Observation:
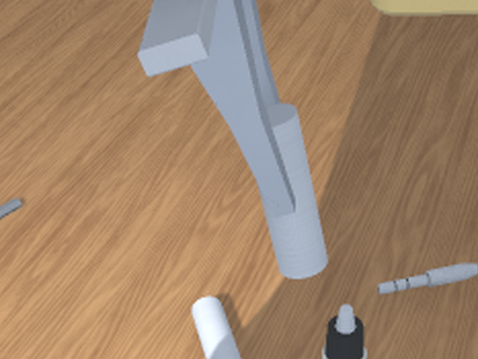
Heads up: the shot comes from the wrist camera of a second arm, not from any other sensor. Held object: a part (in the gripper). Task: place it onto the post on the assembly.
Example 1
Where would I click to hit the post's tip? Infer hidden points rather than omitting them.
[346, 308]
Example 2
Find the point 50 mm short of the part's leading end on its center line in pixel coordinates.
[273, 133]
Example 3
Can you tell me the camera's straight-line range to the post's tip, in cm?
26.7 cm
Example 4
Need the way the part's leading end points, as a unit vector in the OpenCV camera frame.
[0.21, 0.76, 0.62]
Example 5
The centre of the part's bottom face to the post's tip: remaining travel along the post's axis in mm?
2 mm
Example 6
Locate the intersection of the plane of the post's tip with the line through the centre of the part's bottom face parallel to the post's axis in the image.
[303, 268]
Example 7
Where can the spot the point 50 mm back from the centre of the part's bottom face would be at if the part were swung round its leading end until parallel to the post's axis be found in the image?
[302, 139]
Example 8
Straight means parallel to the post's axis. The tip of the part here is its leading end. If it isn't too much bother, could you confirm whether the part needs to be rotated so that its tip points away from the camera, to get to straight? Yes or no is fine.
Yes
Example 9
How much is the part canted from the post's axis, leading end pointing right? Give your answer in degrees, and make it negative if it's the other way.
10.5
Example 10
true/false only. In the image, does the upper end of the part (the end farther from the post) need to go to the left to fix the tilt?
false
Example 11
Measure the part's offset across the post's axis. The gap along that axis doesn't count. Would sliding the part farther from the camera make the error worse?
Yes
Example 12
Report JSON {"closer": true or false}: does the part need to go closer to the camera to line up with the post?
{"closer": true}
